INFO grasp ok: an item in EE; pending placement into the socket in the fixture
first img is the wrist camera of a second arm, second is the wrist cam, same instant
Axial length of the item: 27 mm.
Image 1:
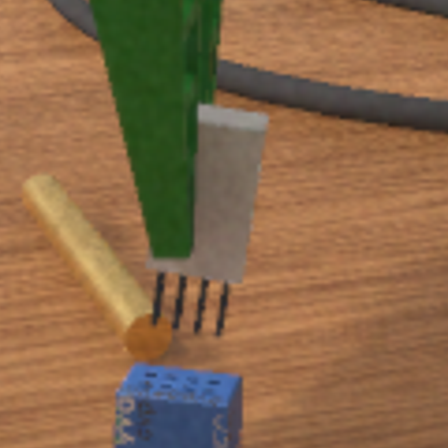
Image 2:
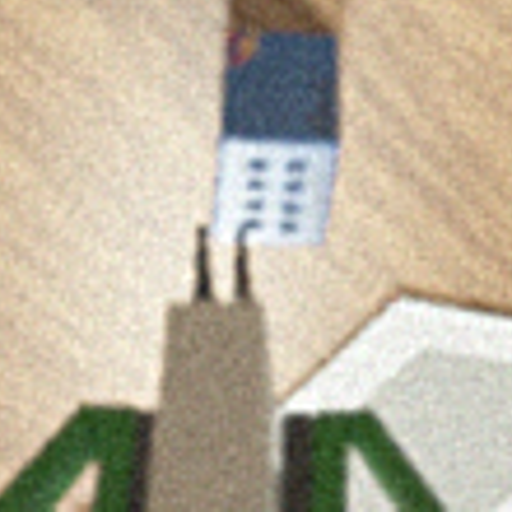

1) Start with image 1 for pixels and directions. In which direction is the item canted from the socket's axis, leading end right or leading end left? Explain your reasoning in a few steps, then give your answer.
Leading end at (187,326)
20 mm back along its center line: (210,168)
If it were straight, that would be at (191,164)
The difference has a component of 19.5 px right
At about 8.74 px/mm, that's 19.5 / 8.74 = 2.2 mm
Its rear end leans asin(2.2 / 20) = 6° that way, so its leading end points left
Answer: Left

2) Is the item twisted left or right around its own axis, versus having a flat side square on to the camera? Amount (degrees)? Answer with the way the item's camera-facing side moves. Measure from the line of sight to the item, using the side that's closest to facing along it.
3 degrees left

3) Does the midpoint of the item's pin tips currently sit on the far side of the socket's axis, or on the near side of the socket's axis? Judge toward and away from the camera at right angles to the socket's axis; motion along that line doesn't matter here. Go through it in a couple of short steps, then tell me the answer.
Image 1: leading end at (187,326), socket at (180,382)
Image 2: leading end at (226,261), socket at (273,196)
Let g be the gap along the axis, d the offset away from image 1's camera, and s the offset to the right in image 1
s ≈ 0.7 mm
In image 1 it looks 6.5 mm out along the axis: 0.91 g + 0.42 d = 6.5
In image 2 it looks -3.0 mm across the axis (right is positive): -0.98 d - 0.18 s = -3.0
Solving: g = 5.8 mm, d = 2.9 mm
Answer: Far side
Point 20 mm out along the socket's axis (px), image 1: (184,220)
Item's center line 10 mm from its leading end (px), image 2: (221,377)
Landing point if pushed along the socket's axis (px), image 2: (230,194)
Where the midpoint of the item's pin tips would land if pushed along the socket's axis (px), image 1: (186,372)

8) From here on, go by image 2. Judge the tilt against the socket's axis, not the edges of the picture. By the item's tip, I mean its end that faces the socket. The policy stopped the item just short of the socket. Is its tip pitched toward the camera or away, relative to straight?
Its tip is pitched away from the camera.
